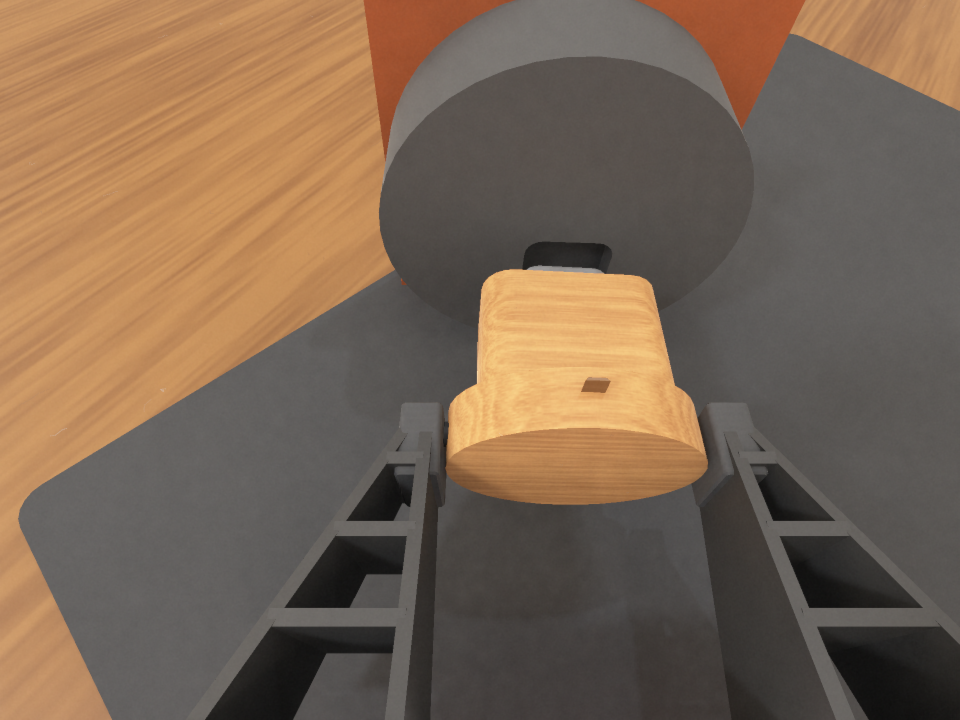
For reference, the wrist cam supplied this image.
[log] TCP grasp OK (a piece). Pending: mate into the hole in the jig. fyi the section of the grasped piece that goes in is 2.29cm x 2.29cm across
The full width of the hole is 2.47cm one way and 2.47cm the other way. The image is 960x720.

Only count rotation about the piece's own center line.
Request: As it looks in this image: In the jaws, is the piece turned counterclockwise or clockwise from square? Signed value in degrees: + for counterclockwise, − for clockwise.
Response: -4
